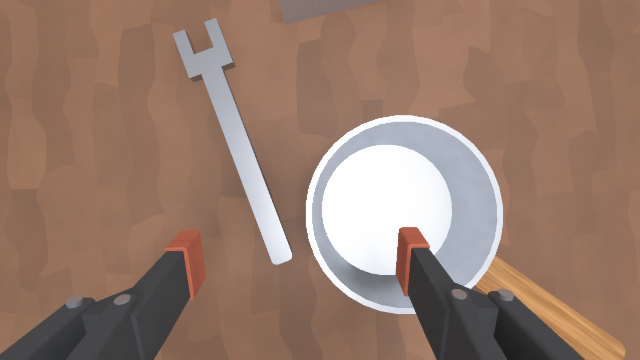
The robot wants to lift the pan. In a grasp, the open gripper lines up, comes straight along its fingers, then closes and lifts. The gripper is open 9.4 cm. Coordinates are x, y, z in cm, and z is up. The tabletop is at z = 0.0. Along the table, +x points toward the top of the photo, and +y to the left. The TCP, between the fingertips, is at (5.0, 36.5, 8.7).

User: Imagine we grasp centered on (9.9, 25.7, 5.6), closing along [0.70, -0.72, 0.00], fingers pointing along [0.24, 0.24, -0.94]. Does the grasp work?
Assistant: No.
